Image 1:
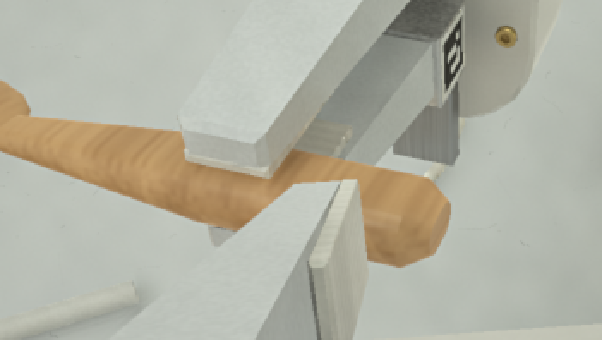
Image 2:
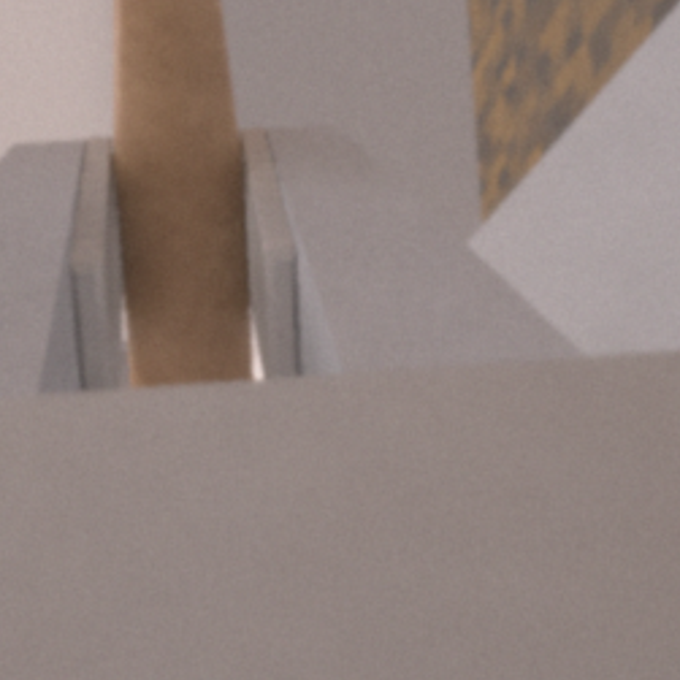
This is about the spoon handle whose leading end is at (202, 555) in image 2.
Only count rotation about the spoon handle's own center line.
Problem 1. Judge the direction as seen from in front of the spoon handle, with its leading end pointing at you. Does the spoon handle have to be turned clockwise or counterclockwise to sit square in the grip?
Counterclockwise
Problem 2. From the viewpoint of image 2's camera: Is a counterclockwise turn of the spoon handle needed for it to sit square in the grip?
No
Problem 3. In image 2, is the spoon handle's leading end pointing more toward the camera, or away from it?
Away
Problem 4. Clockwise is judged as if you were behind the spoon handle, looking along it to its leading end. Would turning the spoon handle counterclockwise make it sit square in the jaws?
No
